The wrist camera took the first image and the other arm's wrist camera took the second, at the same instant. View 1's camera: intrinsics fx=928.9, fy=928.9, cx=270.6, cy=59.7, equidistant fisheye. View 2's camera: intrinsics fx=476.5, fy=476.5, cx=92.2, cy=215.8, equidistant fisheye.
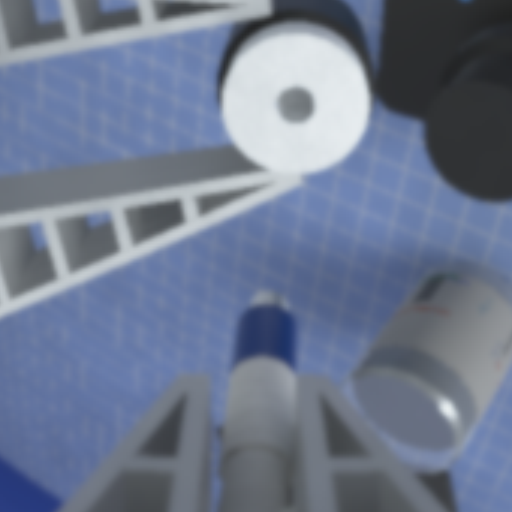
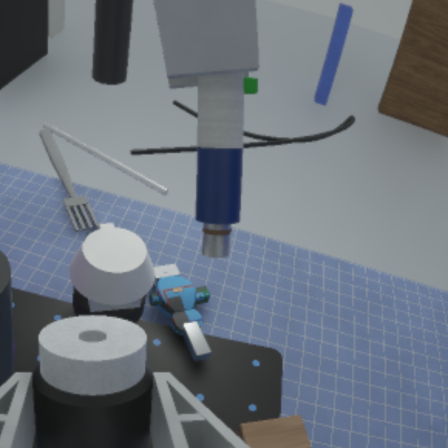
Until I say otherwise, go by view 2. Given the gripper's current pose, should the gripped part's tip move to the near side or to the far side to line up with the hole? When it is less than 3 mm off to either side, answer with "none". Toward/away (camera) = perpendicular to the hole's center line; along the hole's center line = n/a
Far side
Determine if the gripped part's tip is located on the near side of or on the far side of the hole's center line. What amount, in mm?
3.7 mm to the near side
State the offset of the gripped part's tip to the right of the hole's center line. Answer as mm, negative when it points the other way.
19.8
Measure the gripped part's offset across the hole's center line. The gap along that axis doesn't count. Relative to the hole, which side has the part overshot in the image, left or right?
Right
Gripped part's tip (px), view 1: (268, 305)
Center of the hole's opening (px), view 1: (295, 105)
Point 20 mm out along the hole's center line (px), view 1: (293, 162)
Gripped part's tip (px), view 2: (215, 254)
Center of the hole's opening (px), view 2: (92, 335)
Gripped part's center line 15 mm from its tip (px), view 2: (219, 157)
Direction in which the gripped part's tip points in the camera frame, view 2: [0.00, 0.98, 0.18]
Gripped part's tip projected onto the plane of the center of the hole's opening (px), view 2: (208, 349)
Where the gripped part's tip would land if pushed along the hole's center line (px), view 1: (273, 245)
